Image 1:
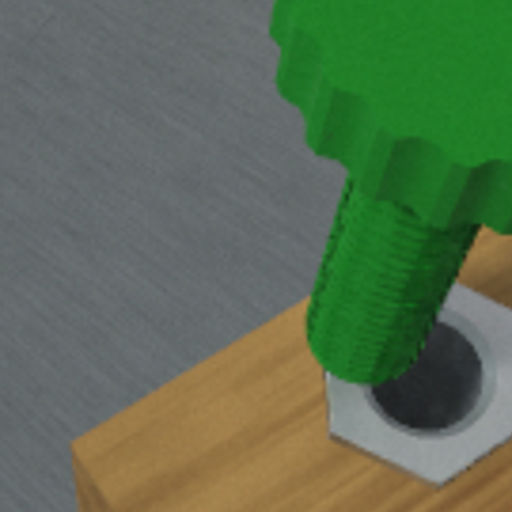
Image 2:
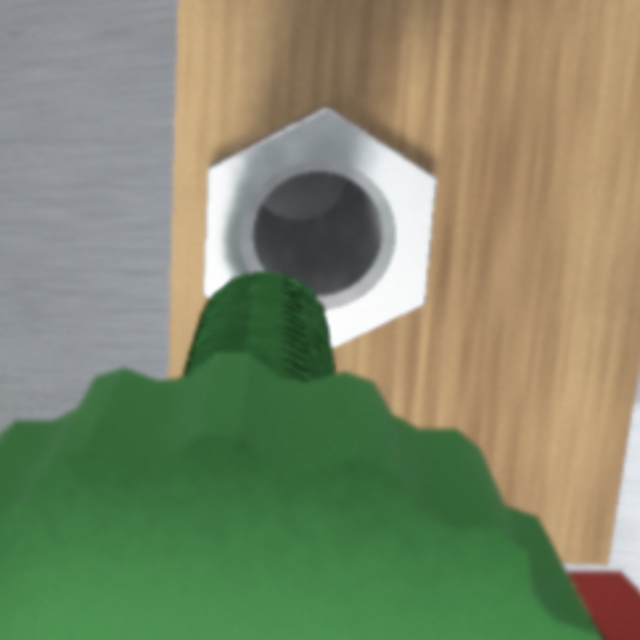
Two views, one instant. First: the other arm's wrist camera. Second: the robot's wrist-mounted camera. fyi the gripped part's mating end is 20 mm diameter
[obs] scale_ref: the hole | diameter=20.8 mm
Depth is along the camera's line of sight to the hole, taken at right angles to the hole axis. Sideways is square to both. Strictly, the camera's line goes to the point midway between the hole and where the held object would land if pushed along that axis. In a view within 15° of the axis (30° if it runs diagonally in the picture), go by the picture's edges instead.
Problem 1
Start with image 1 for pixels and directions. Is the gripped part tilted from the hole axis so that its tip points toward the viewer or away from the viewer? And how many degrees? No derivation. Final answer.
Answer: 3.0° toward
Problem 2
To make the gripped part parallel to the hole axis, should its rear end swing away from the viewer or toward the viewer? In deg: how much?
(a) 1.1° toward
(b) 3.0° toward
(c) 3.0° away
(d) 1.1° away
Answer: b
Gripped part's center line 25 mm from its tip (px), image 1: [388, 266]
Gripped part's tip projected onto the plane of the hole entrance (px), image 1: [349, 363]
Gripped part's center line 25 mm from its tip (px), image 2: [258, 391]
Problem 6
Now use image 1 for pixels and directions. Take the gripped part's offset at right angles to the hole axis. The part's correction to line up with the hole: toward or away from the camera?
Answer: Away
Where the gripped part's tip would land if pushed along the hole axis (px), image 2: [261, 301]
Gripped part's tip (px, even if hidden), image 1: [363, 331]
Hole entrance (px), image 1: [427, 370]
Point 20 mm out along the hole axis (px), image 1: [450, 332]
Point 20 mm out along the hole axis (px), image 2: [328, 271]
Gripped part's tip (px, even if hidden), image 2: [262, 333]
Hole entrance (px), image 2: [318, 237]
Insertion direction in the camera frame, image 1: [-0.28, 0.38, 0.88]
